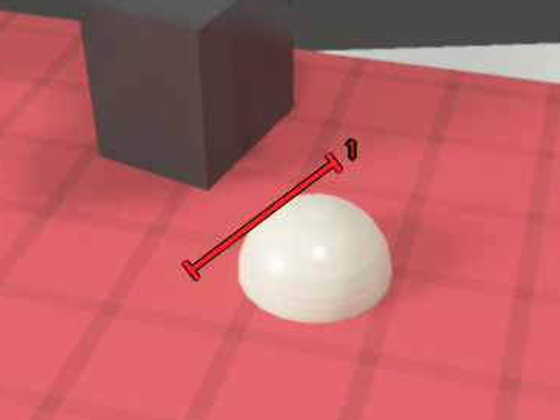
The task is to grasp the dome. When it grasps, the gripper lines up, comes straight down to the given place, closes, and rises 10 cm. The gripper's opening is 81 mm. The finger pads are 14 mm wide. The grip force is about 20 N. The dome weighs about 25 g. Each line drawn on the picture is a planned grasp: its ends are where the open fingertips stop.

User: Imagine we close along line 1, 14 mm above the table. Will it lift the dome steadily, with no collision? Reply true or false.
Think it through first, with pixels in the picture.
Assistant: Open fingertips: (191, 270) and (333, 162)
Way in: clear.
The fingers overlap it by 8 mm from their tips.
They meet a corner or a slope.
That's too steep for friction to hold.
Answer: false
